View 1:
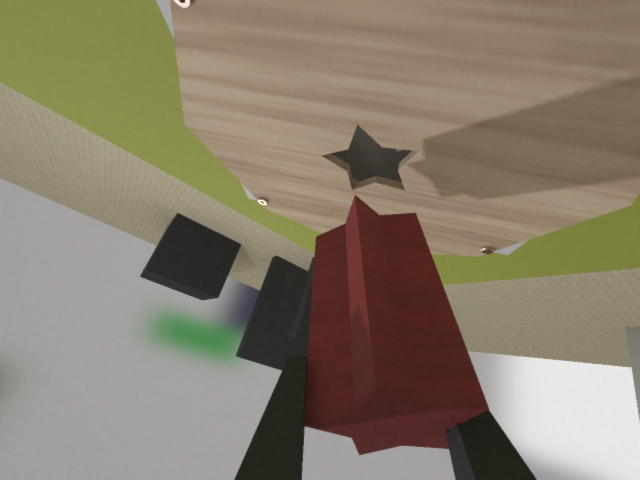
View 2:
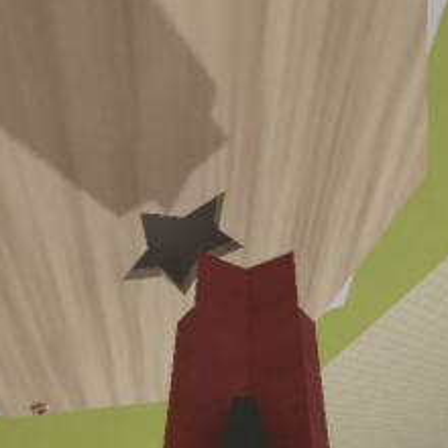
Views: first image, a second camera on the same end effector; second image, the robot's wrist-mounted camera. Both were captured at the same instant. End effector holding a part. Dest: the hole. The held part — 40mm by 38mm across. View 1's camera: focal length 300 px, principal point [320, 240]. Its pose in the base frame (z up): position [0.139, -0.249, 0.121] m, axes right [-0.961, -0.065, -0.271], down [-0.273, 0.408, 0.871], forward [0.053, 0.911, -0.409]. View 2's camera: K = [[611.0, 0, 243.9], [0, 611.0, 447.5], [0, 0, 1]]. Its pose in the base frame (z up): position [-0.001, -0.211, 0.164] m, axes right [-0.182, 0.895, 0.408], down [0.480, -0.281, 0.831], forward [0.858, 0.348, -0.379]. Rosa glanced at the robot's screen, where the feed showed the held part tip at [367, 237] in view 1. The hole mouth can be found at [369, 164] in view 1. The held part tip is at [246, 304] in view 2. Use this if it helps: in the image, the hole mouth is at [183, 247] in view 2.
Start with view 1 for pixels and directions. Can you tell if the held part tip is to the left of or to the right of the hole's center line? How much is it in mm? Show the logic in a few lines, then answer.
Tip at [367, 237], hole at [369, 164]
Gap along the axis ≈ 31.2 mm
Pushed straight in, it lands at [381, 176]
Its miss has a component of 14.7 px to the right
Scale that way ≈ 2.29 px/mm
Offset = 14.7 / 2.29 = 6.4 mm
Final answer: Right, 6.4 mm

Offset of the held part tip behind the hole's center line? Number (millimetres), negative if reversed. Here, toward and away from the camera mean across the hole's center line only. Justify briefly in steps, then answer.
View 1: tip at [367, 237], hole at [369, 164]
View 2: tip at [246, 304], hole at [183, 247]
Let g be the gap along the axis, d the offset away from view 1's camera, and s the offset to the right in view 1
s ≈ 6.4 mm
In view 1 it looks 27.7 mm out along the axis: 0.76 g + 0.64 d - 0.02 s = 27.7
In view 2 it looks 8.1 mm across the axis (right is positive): 0.93 d + 0.37 s = 8.1
Solving: g = 31.4 mm, d = 6.2 mm
Final answer: 6.2

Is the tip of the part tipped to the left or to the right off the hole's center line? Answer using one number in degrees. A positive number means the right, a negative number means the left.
-13

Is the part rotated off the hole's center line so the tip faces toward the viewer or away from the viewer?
Away
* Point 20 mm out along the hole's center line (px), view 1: [359, 202]
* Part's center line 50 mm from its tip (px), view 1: [383, 350]
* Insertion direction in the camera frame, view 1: [0.27, -0.87, 0.41]
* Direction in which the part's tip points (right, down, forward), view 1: [0.03, -0.64, 0.77]
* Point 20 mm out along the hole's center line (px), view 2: [209, 295]
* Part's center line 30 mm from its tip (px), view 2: [246, 377]
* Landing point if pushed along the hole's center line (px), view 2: [203, 227]

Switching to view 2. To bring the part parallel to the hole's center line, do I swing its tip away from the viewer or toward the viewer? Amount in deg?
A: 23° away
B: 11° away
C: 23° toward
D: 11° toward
C
